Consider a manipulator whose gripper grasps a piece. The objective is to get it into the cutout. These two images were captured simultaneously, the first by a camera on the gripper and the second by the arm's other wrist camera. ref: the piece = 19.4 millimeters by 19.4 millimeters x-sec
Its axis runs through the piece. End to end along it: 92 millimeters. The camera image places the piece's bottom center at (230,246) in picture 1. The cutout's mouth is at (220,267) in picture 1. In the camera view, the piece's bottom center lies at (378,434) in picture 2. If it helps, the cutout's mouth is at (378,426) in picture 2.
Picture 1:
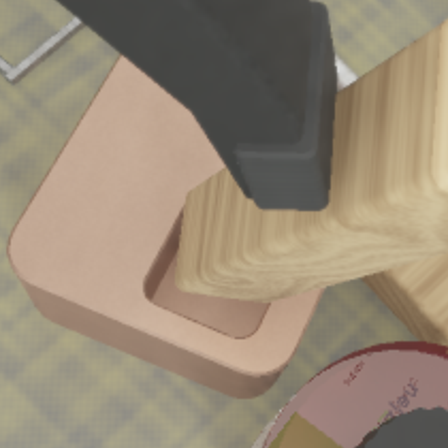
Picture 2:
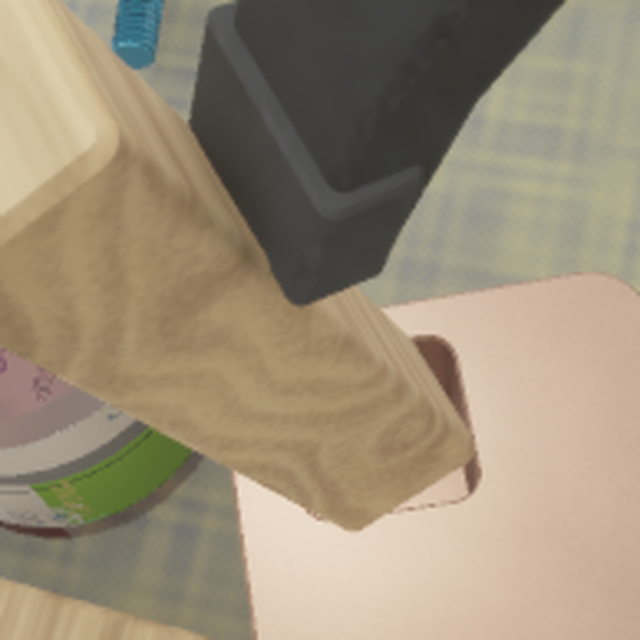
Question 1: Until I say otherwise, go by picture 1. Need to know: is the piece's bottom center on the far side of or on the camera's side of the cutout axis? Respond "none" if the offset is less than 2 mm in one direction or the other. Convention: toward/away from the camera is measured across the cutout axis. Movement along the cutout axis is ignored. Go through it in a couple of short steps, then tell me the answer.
Picture 1: bottom at (230,246), cutout at (220,267)
Picture 2: bottom at (378,434), cutout at (378,426)
Let g be the gap along the axis, d the offset away from picture 1's camera, and s the offset to the right in picture 1
s ≈ 1.0 mm
In picture 1 it looks 4.0 mm out along the axis: 0.25 g + 0.97 d - 0.01 s = 4.0
In picture 2 it looks -0.9 mm out along the axis: 0.32 g - 0.9 d - 0.3 s = -0.9
Solving: g = 5.7 mm, d = 2.7 mm
Answer: far side
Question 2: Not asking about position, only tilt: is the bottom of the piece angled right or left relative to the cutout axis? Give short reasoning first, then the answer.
Bottom at (230,246)
50 mm back along its center line: (347,194)
If it were straight, that would be at (251,149)
The difference has a component of 103.6 px right
At about 7.2 px/mm, that's 103.6 / 7.2 = 14.4 mm
Its rear end leans asin(14.4 / 50) = 17° that way, so its bottom points left
Answer: left
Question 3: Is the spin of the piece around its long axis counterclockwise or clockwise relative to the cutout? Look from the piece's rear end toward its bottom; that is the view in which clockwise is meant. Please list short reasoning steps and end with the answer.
Across its bottom, its midline runs from (225,292) to (235,202)
Matched to the cutout, that would run from (210,287) to (250,207)
So it's rolled about 20° counterclockwise
Answer: counterclockwise
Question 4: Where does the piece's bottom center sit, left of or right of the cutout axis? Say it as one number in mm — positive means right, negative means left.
1.0
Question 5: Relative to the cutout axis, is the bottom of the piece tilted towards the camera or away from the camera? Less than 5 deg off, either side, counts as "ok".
ok
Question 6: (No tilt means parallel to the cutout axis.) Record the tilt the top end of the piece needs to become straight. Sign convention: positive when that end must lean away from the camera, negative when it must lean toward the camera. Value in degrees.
3°
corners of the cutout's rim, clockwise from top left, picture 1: (192,193), (297,241), (249,342), (138,295)
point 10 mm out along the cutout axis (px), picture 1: (223,253)
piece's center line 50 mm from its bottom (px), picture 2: (209,309)
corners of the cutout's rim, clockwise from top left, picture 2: (281,361), (449,333), (482,495), (306,522)
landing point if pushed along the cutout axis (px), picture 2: (380,448)
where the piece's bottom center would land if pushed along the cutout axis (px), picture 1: (228,254)
